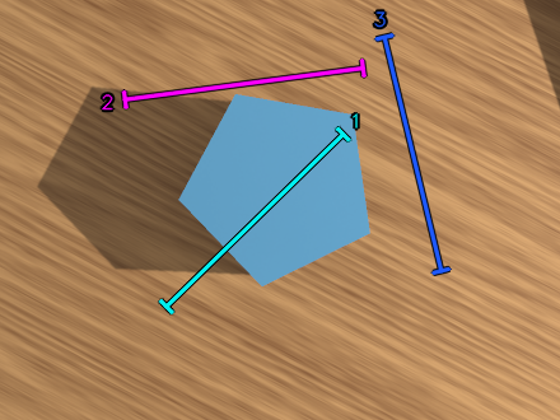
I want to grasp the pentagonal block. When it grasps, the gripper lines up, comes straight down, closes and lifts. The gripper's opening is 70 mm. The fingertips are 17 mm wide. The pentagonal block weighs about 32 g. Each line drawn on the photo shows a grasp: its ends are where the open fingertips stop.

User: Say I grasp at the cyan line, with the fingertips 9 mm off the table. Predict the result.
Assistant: A finger hits the pentagonal block on the way in.
